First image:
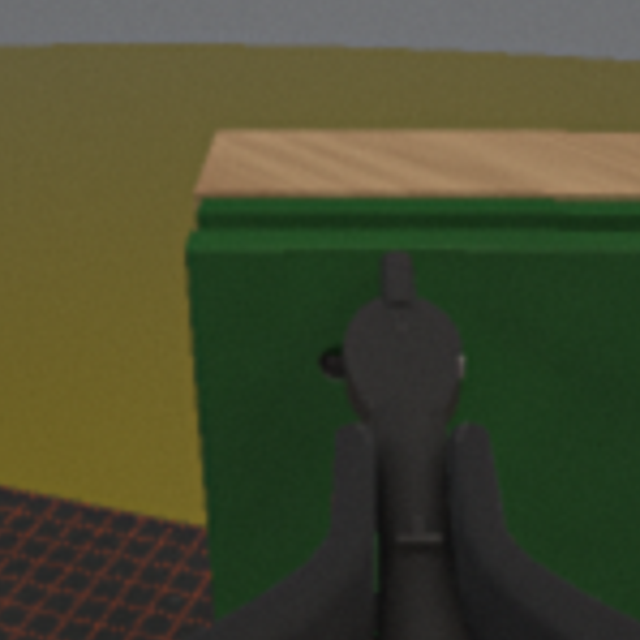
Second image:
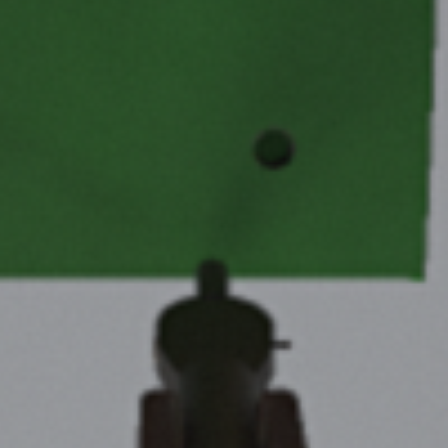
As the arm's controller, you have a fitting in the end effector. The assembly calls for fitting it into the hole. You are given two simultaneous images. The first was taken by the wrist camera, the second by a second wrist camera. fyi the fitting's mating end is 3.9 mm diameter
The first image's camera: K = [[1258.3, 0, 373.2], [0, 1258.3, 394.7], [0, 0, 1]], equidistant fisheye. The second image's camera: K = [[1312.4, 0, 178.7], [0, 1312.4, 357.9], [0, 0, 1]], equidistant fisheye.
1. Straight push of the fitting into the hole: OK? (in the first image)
Not yet. Shift the fitting 7 mm to the left and 14 mm away from the viewer. Then slide it straight in.
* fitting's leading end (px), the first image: (396, 265)
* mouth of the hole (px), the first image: (338, 362)
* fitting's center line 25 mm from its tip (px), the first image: (403, 367)
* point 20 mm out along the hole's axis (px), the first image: (333, 451)
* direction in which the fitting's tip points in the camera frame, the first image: [-0.01, -0.48, 0.88]
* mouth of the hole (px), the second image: (274, 148)
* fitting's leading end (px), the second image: (211, 274)
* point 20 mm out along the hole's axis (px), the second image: (288, 183)
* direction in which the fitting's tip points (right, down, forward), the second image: [0.01, -0.33, 0.94]
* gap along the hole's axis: 2 mm
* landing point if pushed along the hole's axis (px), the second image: (211, 269)
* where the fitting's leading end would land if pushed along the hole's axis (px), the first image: (395, 257)
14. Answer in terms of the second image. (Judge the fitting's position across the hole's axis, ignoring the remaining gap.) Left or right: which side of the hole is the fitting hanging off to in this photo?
left
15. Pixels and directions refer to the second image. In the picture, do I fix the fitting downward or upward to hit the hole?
Fix it upward in the picture.
